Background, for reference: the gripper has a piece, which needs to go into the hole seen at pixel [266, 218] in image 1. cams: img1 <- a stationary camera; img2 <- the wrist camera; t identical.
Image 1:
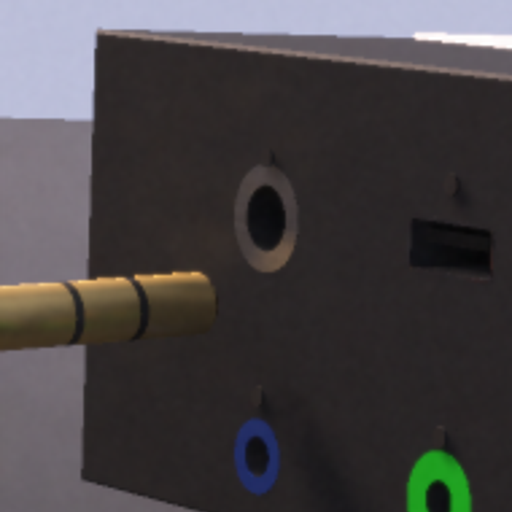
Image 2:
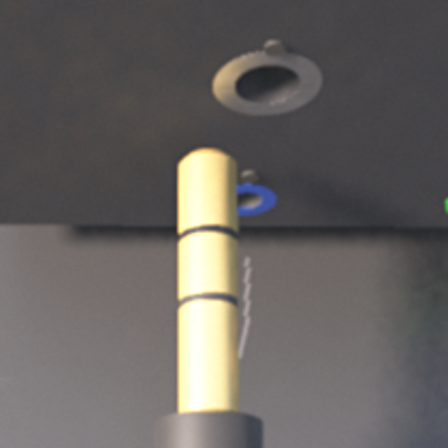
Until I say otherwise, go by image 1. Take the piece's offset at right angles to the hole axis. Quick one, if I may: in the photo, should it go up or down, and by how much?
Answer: Up, 8.5 mm
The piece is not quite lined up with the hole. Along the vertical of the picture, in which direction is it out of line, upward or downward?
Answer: Downward
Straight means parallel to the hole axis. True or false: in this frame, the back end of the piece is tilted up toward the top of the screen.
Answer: False
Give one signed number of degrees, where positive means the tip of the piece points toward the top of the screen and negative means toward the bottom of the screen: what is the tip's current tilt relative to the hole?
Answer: 2
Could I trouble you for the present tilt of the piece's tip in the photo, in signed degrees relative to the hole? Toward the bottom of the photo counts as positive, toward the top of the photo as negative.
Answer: -2°
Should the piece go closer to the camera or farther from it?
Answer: Closer
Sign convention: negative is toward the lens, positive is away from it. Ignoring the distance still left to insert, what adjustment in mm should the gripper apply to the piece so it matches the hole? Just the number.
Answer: -6.6
